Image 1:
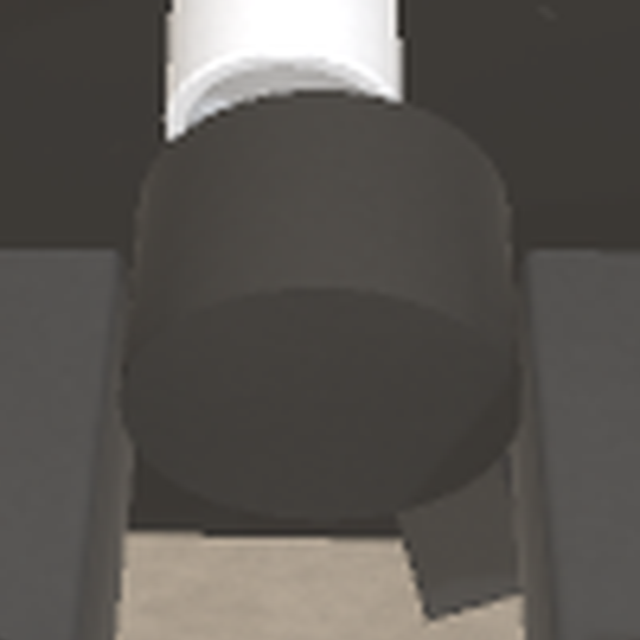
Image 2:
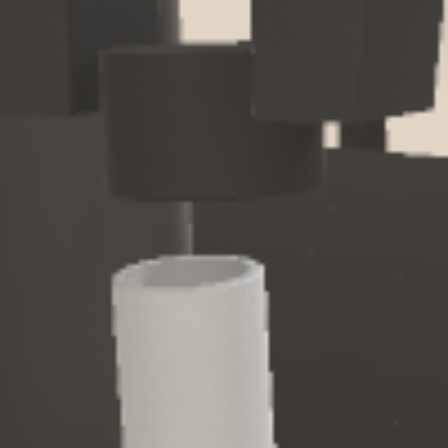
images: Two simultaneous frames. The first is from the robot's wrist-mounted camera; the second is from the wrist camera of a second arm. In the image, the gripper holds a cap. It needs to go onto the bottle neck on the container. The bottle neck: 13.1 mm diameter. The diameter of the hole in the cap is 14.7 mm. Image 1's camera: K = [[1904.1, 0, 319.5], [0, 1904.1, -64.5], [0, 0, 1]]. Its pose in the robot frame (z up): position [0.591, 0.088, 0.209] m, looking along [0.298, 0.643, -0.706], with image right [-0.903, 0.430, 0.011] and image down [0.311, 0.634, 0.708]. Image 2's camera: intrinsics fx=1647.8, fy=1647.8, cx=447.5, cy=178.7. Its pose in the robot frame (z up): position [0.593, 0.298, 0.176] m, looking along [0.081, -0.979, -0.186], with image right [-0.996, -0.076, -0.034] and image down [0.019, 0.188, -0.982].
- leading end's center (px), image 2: (217,187)
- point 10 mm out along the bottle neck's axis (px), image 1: (283,281)
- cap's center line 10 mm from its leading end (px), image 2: (212,71)
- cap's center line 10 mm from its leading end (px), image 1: (321,374)
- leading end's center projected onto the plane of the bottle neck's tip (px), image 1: (321,103)
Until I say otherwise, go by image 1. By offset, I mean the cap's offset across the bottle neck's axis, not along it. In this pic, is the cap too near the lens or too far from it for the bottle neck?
Too near
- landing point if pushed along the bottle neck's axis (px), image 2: (222,268)
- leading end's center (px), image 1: (323,211)
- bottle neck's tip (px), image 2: (188,271)
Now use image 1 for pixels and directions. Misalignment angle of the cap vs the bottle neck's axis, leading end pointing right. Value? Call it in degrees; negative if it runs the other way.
1
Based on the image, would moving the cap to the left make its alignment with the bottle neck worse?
No
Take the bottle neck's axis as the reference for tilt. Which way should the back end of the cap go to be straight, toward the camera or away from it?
Away from the camera, by 3°.
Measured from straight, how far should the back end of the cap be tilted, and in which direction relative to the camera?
3°, away from the camera
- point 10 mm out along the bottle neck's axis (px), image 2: (180,158)
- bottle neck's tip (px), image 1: (283,129)
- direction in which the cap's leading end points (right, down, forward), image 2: [0.03, 0.99, 0.13]
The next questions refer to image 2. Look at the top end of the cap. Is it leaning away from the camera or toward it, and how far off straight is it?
Away from the camera, 3 degrees
